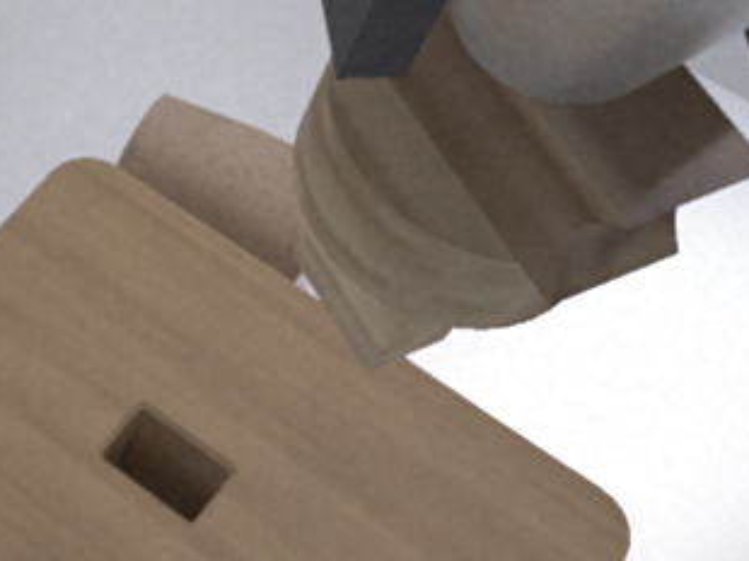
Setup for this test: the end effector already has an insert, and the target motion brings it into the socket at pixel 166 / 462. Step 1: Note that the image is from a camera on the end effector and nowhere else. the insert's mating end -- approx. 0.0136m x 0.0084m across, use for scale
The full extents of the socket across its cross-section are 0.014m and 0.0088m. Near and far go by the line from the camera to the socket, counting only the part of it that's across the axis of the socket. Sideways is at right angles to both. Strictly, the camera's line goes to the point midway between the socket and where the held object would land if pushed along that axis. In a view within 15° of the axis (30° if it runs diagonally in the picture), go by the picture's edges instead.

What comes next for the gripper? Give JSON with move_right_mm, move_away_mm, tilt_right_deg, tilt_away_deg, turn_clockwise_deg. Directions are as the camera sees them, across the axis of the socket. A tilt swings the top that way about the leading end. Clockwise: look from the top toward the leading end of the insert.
{"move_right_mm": -9.1, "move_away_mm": -6.8, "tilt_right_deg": 0, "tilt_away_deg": 0, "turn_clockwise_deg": -27}

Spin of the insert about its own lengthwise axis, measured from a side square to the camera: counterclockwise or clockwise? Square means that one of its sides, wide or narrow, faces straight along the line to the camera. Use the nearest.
clockwise

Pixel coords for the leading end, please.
(366, 298)

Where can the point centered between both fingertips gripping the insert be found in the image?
(552, 12)

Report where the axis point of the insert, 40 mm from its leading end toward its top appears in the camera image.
(547, 32)

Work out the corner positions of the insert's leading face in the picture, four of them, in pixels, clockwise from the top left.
(293, 257), (367, 228), (441, 340), (364, 371)

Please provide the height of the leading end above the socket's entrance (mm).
44.3 mm

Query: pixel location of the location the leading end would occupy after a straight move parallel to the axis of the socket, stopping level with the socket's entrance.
(257, 456)

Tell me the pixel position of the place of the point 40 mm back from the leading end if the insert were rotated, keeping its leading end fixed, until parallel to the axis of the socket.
(547, 32)

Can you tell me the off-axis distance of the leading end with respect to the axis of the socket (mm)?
11.3 mm
